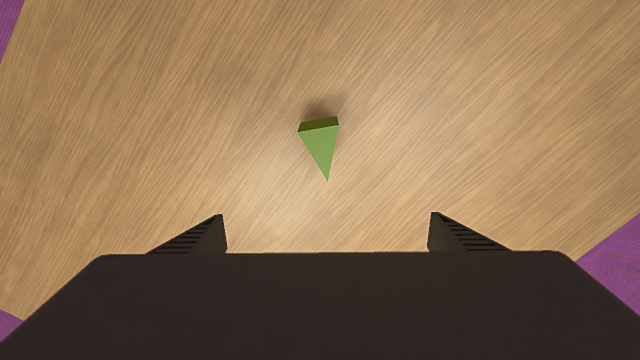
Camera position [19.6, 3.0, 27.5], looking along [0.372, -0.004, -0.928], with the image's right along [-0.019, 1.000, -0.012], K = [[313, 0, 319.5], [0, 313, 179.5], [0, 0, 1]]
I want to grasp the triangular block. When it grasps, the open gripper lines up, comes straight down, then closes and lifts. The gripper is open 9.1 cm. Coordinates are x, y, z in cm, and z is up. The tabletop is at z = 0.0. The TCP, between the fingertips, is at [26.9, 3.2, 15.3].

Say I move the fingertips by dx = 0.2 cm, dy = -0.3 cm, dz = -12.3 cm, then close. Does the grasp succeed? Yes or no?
Yes

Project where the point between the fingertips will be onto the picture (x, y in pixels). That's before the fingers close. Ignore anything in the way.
[321, 153]
